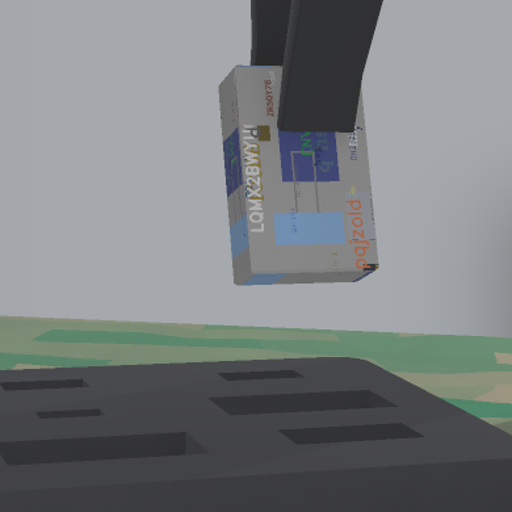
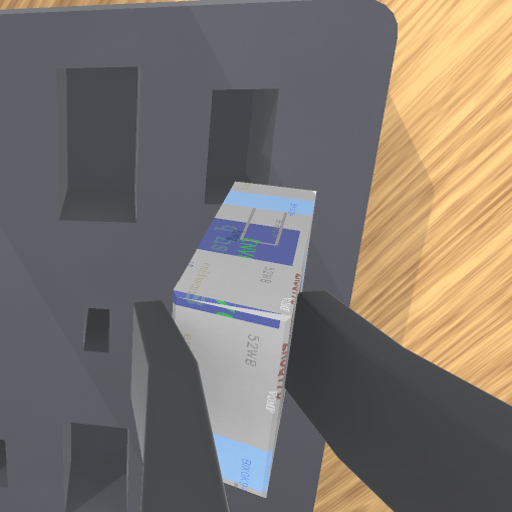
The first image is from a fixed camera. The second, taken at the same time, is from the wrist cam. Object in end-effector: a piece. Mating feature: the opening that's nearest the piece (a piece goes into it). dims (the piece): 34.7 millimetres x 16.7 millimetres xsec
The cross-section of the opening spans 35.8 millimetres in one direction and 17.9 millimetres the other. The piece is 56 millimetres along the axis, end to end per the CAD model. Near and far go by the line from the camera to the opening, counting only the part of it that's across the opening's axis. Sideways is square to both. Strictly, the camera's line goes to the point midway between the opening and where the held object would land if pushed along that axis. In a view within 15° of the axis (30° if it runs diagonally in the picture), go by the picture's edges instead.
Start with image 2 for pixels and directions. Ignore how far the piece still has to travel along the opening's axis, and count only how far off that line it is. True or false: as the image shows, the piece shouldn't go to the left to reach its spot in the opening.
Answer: True
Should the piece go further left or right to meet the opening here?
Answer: right
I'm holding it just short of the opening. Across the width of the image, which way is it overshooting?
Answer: To the left.
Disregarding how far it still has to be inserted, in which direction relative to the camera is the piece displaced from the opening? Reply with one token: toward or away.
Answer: away
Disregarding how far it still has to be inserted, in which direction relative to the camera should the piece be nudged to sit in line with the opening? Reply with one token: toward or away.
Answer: toward
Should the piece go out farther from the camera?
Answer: No
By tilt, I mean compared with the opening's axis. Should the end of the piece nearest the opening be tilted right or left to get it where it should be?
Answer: left
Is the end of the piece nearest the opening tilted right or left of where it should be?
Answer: right
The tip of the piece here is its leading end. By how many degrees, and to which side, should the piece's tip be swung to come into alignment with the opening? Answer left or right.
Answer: 16 degrees, left
